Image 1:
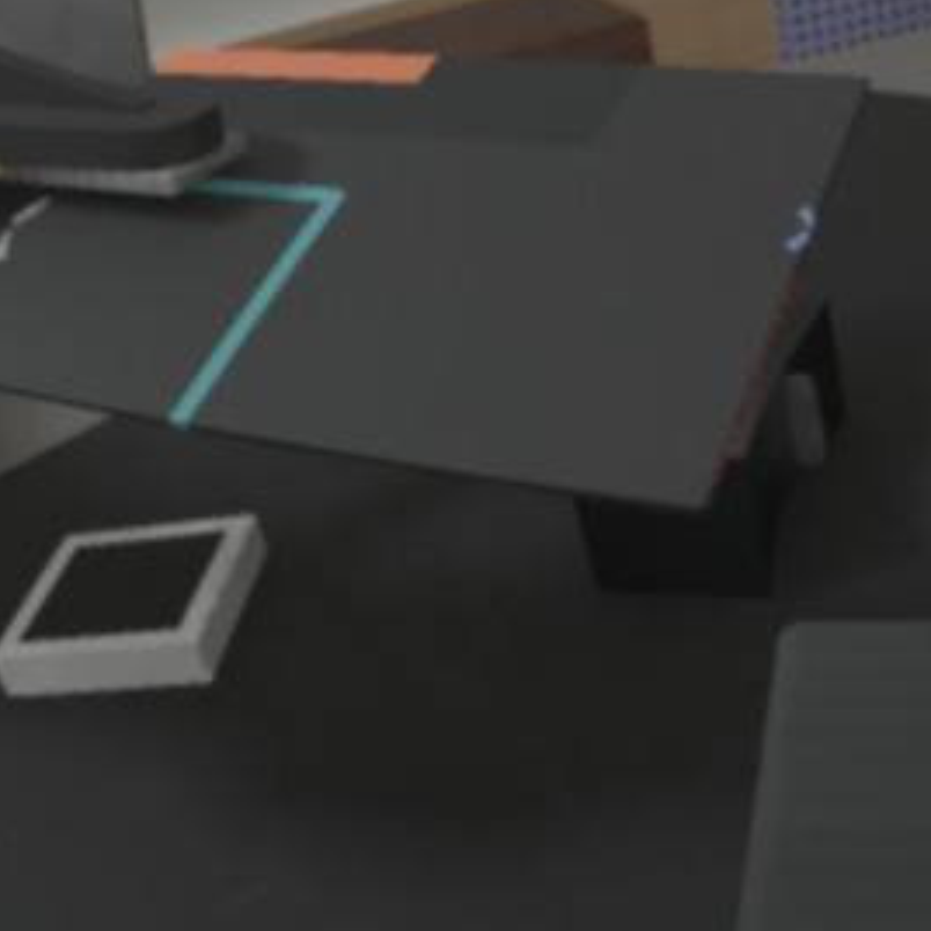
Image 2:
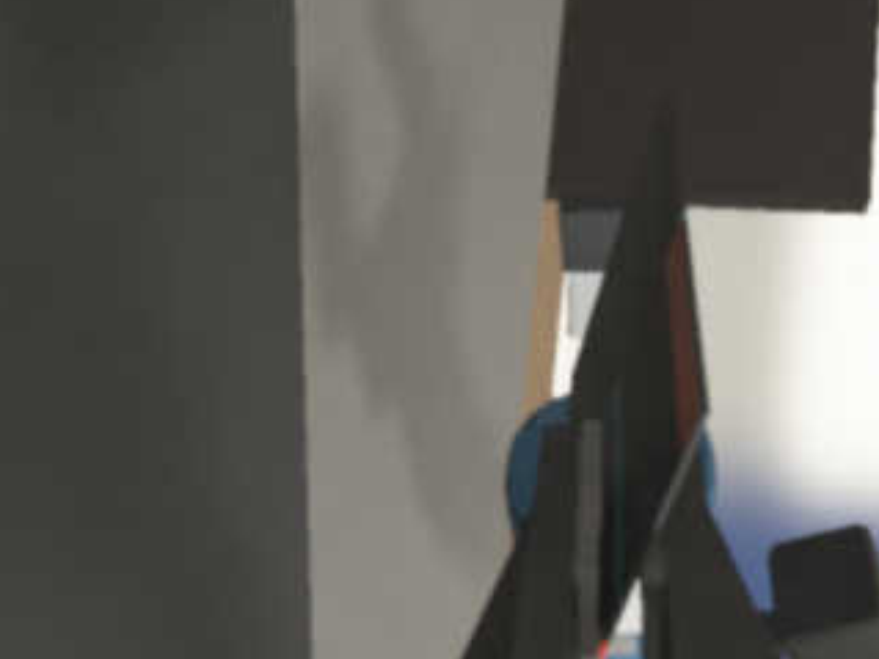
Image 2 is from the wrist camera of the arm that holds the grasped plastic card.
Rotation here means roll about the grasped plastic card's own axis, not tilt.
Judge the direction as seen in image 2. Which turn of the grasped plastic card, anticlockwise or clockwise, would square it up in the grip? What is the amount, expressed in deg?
17° anticlockwise
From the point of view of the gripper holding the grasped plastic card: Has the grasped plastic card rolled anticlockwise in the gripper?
no
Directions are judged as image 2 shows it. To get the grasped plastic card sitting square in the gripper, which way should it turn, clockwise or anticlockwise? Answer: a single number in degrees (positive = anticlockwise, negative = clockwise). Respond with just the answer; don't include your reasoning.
17
